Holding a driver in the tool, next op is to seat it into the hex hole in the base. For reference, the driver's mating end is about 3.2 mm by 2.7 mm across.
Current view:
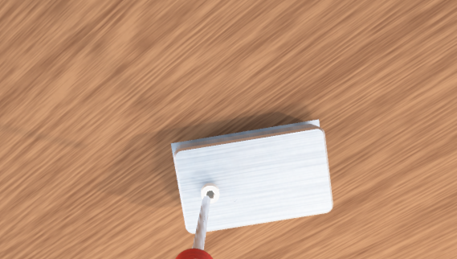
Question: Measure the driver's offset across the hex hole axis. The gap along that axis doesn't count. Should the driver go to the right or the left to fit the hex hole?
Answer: It should go to the right.
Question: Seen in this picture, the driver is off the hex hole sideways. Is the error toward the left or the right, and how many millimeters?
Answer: Toward the left, 2 mm
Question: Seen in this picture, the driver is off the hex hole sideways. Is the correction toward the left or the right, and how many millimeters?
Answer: Toward the right, 2 mm
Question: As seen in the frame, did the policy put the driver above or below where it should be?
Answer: Above
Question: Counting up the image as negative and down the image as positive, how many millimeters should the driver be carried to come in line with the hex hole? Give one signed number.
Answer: +1 mm
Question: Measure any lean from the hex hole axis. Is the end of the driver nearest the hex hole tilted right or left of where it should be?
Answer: right
